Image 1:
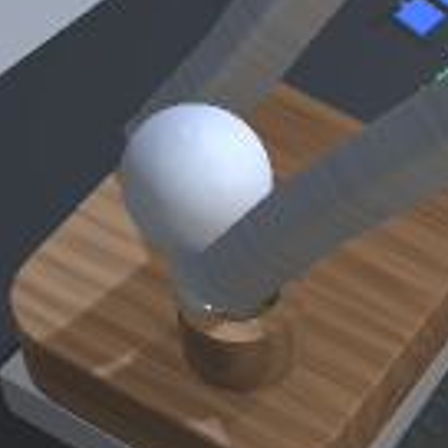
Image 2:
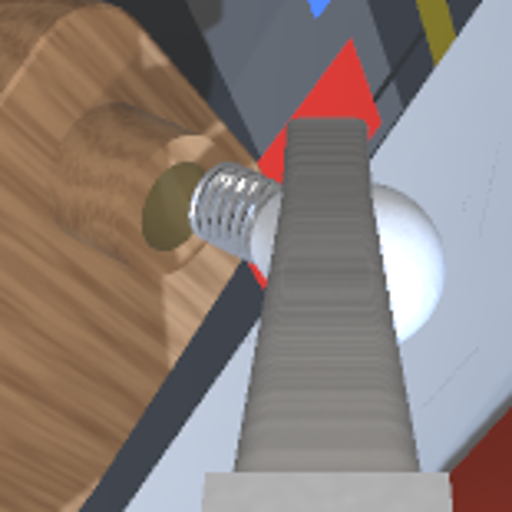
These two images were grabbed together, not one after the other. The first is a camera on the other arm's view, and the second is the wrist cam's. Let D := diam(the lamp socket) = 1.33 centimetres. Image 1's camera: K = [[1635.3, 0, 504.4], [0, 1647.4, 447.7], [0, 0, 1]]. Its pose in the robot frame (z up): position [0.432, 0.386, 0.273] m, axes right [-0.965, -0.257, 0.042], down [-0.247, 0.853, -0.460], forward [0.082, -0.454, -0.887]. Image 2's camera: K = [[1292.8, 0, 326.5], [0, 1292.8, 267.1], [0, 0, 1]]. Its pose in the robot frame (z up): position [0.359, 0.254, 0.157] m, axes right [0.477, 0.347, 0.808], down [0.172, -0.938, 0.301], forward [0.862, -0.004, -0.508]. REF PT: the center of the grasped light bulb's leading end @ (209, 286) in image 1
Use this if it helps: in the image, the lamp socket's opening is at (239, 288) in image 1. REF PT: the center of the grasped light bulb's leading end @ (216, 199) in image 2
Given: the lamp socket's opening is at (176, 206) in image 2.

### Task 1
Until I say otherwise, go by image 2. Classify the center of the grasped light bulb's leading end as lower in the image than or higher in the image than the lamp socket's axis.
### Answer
Higher
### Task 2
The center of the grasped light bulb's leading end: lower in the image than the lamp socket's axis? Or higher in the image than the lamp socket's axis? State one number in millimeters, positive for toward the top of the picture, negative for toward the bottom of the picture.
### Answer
3.3
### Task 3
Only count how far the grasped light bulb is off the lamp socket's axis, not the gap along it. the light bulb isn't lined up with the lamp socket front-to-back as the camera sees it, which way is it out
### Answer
back, away from the camera
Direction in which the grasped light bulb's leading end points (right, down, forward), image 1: [-0.08, 0.52, 0.85]
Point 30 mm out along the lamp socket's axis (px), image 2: (343, 287)
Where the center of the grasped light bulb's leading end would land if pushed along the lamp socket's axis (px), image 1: (210, 297)
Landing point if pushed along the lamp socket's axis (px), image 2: (201, 192)
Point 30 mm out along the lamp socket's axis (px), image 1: (227, 165)
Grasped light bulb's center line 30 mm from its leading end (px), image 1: (194, 161)
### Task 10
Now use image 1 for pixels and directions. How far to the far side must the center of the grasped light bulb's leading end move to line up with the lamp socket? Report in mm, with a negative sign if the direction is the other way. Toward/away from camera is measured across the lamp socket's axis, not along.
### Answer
1.2
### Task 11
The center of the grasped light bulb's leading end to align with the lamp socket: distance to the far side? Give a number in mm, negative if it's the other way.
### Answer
1.2
